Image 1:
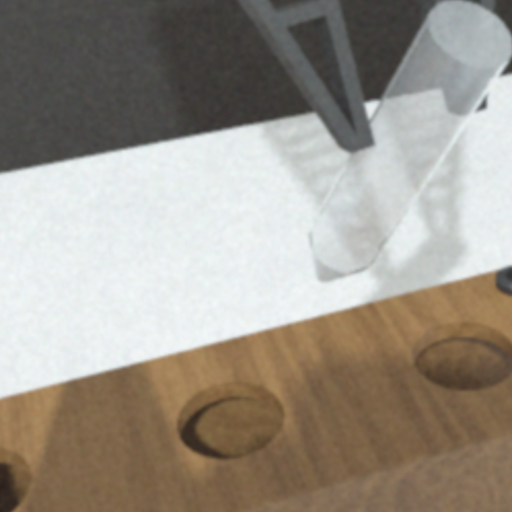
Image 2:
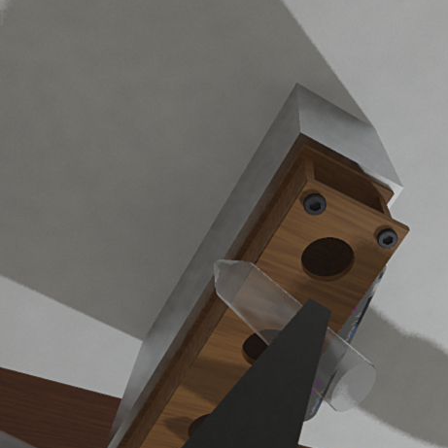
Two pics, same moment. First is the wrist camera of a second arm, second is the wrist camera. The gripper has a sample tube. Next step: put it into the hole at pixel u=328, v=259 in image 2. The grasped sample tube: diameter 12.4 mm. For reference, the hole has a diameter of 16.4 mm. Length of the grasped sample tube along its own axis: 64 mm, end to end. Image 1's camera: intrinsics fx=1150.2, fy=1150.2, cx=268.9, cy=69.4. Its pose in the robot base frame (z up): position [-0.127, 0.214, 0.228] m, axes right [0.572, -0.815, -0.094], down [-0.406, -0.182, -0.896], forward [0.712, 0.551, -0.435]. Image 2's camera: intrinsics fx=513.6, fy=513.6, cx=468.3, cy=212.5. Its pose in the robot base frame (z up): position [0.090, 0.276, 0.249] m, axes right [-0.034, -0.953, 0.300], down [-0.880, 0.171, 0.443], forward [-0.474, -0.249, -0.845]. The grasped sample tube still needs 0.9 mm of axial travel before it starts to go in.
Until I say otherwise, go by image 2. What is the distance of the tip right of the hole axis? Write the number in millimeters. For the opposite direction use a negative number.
-31.1

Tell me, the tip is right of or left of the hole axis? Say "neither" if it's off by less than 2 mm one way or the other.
Left

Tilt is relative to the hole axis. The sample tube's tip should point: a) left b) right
b

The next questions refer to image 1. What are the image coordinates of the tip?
[322, 275]

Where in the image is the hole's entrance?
[464, 355]

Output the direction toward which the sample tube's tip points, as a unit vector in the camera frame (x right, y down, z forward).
[-0.28, 0.64, 0.72]

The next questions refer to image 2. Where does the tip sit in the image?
[219, 264]

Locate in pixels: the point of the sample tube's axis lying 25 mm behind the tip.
[263, 304]

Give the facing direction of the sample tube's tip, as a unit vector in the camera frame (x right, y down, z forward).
[-0.74, -0.37, 0.56]

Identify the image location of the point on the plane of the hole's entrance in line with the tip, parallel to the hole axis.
[219, 262]

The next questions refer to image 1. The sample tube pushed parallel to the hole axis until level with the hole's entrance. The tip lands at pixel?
[323, 279]

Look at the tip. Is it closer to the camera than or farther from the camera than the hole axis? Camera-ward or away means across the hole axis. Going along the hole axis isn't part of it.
Farther

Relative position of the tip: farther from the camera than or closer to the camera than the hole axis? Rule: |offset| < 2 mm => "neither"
Farther
